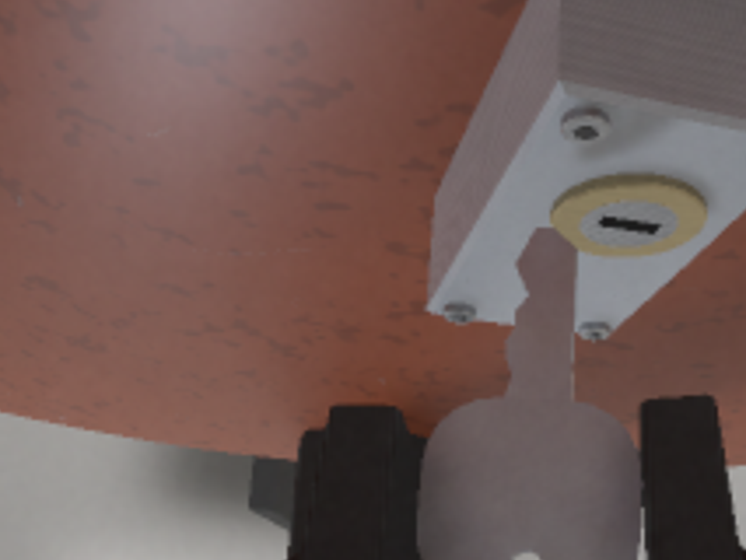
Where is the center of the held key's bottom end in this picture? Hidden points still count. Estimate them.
x=545, y=231

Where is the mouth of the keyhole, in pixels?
x=629, y=225

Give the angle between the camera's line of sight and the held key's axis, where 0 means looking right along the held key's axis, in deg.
66°

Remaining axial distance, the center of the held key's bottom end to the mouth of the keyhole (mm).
5.8 mm

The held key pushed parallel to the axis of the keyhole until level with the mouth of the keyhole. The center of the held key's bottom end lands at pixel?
x=546, y=195

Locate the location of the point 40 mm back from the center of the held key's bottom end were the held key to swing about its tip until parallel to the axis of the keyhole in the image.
x=547, y=521

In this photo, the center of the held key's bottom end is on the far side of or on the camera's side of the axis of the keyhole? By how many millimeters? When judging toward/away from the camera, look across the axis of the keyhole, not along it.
Camera's side, 9.5 mm

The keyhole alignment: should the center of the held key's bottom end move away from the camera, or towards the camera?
Away

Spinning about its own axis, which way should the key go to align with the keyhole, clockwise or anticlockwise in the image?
It should go clockwise.

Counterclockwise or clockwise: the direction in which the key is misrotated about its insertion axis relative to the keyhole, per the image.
counterclockwise

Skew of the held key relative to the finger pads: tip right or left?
Right

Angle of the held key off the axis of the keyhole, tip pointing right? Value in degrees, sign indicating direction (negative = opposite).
3

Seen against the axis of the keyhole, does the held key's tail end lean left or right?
Left

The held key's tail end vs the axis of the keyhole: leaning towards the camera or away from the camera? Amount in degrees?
Away, 4°
